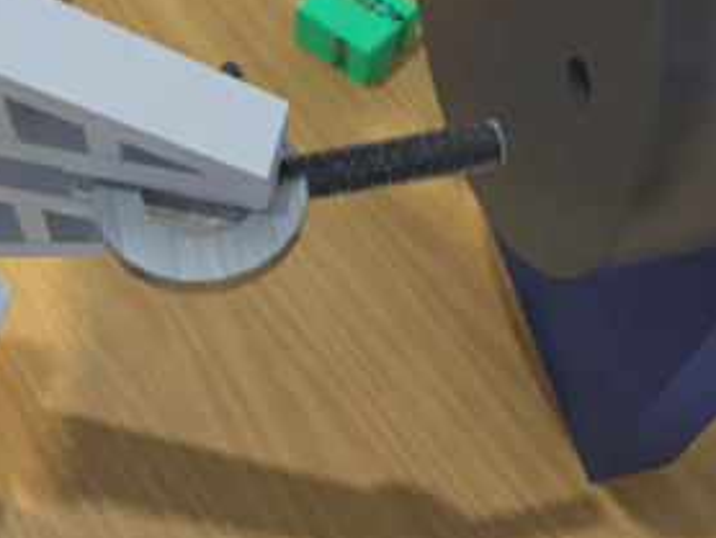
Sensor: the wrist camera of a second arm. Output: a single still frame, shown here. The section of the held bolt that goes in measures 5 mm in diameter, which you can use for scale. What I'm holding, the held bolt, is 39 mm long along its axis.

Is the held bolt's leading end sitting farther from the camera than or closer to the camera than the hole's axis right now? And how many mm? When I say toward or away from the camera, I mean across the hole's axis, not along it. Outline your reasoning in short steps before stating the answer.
Tip at (497, 143), hole at (578, 83)
Gap along the axis ≈ 11.1 mm
Pushed straight in, it lands at (604, 123)
Its miss has a component of 19.2 px closer to the camera
Scale that way ≈ 4.24 px/mm
Offset = 19.2 / 4.24 = 4.5 mm
Final answer: closer, 4.5 mm
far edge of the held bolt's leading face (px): (489, 144)
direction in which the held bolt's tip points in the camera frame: [0.98, -0.18, 0.10]
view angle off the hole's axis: 67°
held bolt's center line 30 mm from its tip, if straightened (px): (194, 202)
